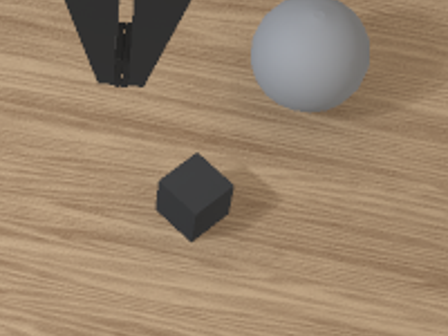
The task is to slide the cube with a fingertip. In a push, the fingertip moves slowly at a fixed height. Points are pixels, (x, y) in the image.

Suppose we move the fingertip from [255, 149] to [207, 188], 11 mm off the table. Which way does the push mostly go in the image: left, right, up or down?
left

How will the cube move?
It slides along with almost no turn.
